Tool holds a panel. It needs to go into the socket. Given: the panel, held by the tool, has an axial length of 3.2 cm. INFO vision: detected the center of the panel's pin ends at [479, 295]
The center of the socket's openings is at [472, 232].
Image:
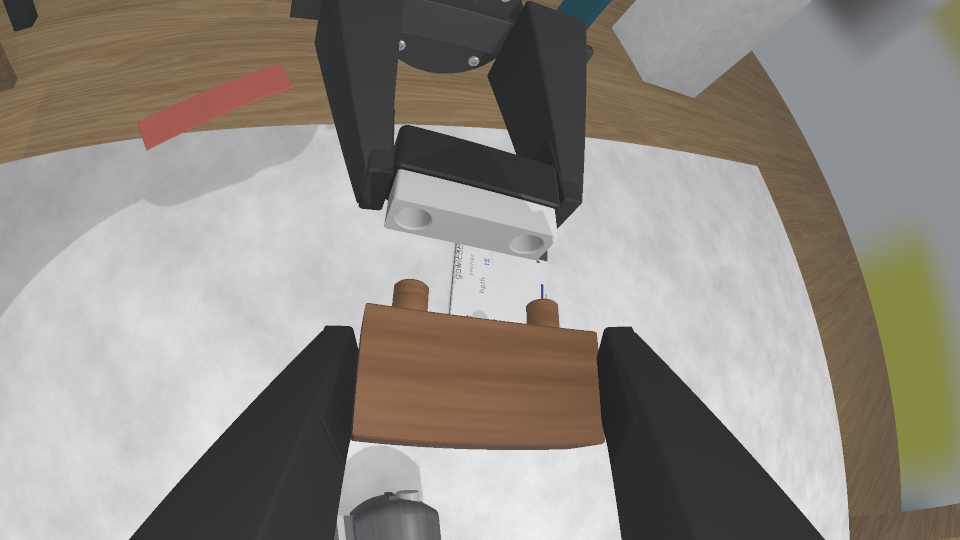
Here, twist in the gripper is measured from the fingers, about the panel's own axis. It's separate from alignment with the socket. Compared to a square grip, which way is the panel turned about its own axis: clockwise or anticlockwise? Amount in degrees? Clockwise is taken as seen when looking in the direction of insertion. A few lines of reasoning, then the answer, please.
Across its leading end, its midline runs from [395, 282] to [555, 305]
Square in the fingers, that would run from [395, 294] to [564, 295]
So it's rolled about 18° clockwise
Answer: clockwise, 18 degrees
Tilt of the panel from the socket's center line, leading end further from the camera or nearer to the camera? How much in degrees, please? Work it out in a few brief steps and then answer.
If it were straight, the panel would be seen about 64° from end-on
It's seen about 66° from end-on
Its tail end leans 66 - 64 = 2° further from the camera, so its leading end points nearer to the camera
Answer: nearer, 2 degrees
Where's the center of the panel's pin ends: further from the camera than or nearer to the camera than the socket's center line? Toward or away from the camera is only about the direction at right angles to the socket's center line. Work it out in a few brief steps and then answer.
Leading end at [479, 295], socket at [472, 232]
Gap along the axis ≈ 18.8 mm
Pushed straight in, it lands at [480, 224]
Its miss has a component of 7.9 px nearer to the camera
Scale that way ≈ 2.34 px/mm
Offset = 7.9 / 2.34 = 3.4 mm
Answer: nearer
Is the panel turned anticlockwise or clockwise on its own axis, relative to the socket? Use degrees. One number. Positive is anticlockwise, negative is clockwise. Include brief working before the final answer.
Across its leading end, its midline runs from [395, 282] to [555, 305]
Matched to the socket, that would run from [395, 280] to [553, 307]
So it's rolled about 3° anticlockwise
Answer: 3
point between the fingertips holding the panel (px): [478, 355]
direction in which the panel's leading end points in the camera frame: [0.01, -0.89, 0.46]
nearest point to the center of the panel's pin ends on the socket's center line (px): [470, 301]
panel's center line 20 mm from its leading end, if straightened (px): [479, 385]
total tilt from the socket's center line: 2 degrees
